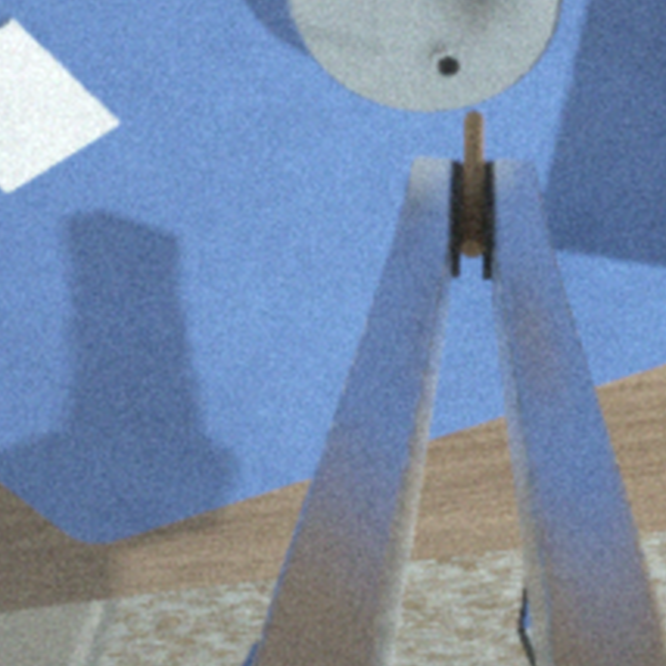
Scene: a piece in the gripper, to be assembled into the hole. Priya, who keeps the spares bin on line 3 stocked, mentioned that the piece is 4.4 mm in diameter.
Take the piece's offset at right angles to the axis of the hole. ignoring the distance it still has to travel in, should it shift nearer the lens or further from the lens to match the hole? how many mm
nearer the lens, 3 mm
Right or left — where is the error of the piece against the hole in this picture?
Right
